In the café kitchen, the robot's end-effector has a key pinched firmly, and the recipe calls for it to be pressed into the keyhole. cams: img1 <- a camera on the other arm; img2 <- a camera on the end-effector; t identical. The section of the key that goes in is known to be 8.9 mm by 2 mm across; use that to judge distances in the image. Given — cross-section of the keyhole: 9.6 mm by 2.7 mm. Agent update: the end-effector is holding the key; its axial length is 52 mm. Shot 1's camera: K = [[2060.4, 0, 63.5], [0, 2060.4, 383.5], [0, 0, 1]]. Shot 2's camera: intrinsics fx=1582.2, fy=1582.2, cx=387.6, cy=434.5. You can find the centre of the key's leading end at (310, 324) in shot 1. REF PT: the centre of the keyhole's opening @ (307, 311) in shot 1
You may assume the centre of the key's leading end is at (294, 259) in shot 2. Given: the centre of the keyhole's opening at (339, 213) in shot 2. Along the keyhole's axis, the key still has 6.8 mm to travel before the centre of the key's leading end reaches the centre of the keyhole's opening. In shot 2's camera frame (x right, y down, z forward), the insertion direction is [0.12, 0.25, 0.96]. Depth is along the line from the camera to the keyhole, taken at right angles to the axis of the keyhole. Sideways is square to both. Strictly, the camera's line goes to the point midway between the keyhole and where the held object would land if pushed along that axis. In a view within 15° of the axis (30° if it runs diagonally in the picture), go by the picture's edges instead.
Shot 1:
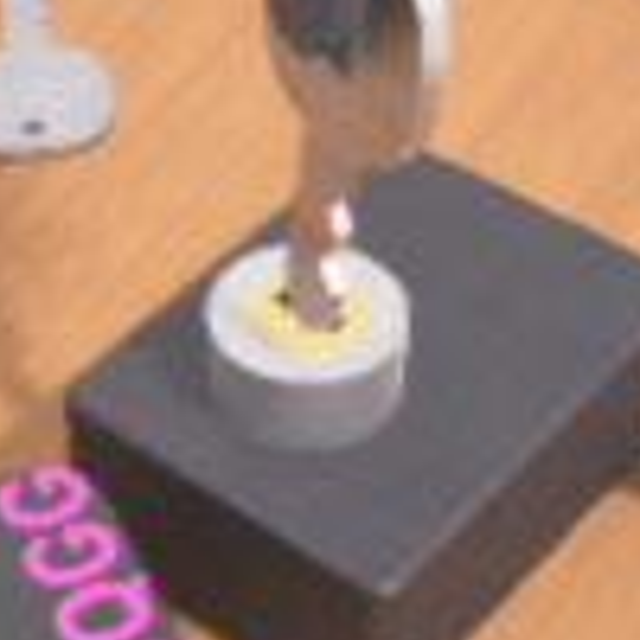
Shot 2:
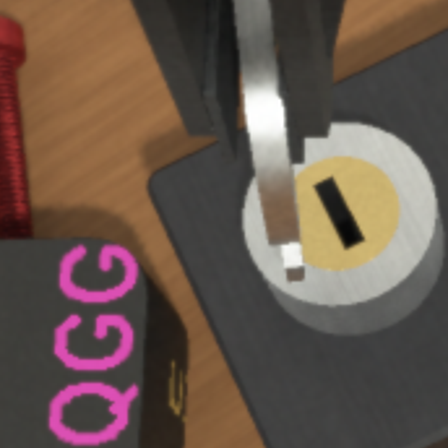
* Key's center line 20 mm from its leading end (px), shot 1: (329, 180)
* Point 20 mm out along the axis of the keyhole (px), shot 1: (313, 182)
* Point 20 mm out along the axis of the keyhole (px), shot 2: (311, 143)
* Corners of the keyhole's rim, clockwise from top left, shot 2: (312, 185), (332, 175), (365, 240), (345, 250)
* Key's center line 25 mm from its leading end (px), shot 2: (277, 160)
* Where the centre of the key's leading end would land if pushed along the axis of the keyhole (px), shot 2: (304, 279)
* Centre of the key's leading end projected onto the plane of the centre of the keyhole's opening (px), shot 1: (308, 366)

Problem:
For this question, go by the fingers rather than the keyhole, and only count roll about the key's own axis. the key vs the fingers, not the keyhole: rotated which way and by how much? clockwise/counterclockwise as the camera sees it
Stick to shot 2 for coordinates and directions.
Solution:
counterclockwise, 8°

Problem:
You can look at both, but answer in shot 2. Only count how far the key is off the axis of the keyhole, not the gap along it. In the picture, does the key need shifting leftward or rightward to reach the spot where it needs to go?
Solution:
It needs shifting rightward.

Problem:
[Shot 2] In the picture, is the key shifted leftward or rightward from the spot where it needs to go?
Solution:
It's shifted leftward.

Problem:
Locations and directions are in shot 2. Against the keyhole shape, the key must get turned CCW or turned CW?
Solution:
CCW

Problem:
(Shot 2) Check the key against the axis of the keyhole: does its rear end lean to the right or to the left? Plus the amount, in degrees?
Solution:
Right, 7°

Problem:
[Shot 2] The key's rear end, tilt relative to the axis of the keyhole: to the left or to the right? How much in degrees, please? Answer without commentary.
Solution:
Right, 7°

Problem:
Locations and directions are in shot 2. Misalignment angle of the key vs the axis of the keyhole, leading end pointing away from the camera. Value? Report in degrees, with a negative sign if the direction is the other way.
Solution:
0

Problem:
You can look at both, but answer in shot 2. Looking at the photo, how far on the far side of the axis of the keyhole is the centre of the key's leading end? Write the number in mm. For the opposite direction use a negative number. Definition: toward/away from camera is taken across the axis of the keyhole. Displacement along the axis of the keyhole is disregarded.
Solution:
-6.1

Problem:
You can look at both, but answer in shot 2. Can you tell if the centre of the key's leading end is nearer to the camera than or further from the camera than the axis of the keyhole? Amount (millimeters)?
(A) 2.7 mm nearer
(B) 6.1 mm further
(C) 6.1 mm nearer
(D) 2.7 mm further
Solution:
C

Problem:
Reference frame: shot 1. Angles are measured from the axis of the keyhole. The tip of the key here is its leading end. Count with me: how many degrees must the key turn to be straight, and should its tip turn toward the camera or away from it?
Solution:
6 degrees, away from the camera.

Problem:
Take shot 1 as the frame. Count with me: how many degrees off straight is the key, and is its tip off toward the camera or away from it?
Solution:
6 degrees, toward the camera.
